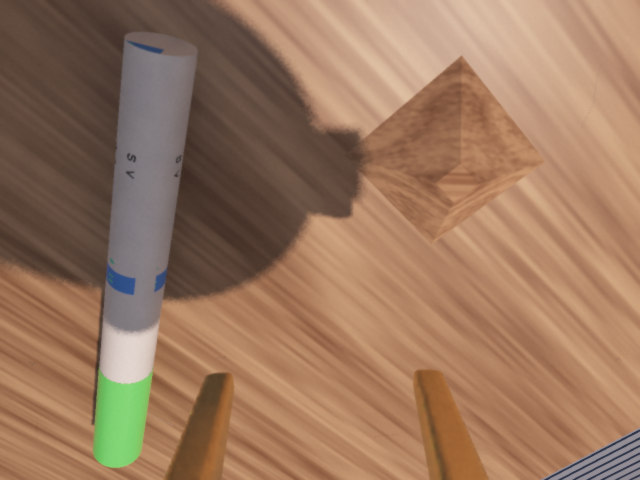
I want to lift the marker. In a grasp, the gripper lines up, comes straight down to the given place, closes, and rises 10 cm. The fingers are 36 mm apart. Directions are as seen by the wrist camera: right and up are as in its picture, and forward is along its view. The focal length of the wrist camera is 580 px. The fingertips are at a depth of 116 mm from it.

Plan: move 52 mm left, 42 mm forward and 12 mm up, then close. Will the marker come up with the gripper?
No

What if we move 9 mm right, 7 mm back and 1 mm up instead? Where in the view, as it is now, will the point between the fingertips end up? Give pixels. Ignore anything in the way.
(369, 385)

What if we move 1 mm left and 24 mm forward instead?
(318, 356)

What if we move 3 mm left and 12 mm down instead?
(306, 441)

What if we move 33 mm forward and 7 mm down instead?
(322, 378)
